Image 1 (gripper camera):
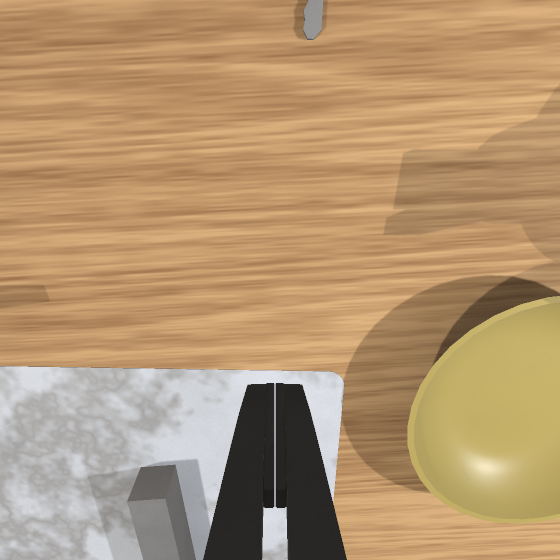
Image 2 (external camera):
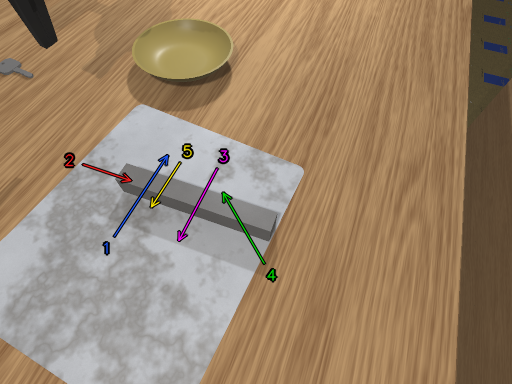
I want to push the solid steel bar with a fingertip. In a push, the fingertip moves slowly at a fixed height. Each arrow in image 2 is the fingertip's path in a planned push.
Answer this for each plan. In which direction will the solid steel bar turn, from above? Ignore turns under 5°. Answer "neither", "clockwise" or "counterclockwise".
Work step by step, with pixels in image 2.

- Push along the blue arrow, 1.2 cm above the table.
Center of mass: (195, 201)
Path: (114, 236) to (167, 155)
Looking along the push, its line passes 4.9 cm left of the center of mass.
Pushing on the left turns it clockwise.
Answer: clockwise
